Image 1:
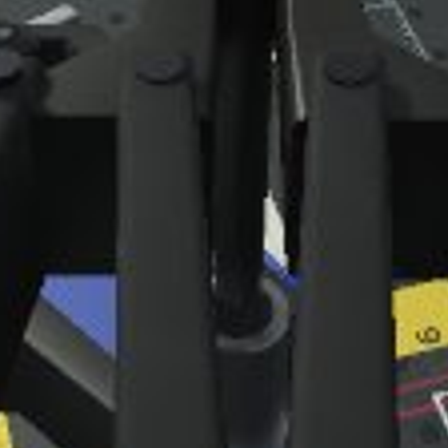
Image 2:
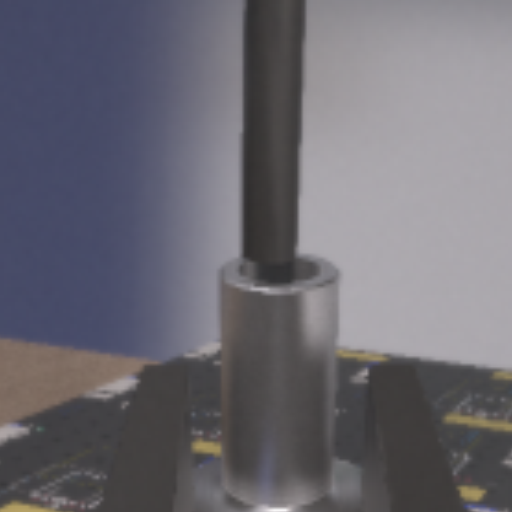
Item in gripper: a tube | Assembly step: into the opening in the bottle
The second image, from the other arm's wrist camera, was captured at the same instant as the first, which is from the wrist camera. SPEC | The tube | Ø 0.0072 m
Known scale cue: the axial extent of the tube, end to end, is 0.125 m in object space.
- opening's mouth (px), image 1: (237, 309)
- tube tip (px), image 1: (237, 286)
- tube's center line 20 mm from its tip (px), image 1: (241, 187)
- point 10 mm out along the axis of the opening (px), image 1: (238, 259)
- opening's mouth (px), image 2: (279, 269)
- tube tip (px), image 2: (268, 255)
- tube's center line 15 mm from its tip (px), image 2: (271, 135)
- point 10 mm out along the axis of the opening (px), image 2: (280, 192)
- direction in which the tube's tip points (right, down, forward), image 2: [-0.02, 0.91, 0.42]
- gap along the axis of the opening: 2.3 mm
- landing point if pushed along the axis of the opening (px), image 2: (268, 273)
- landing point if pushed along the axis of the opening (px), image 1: (237, 298)
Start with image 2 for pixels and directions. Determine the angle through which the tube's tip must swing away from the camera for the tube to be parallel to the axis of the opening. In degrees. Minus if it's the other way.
+2
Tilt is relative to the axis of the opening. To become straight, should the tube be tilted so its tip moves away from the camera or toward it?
It should be tilted so its tip moves away from the camera.
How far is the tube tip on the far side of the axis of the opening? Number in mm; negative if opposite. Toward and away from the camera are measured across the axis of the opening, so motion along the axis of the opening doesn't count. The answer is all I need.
-1.5
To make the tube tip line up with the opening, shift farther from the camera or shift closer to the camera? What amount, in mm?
1.5 mm farther
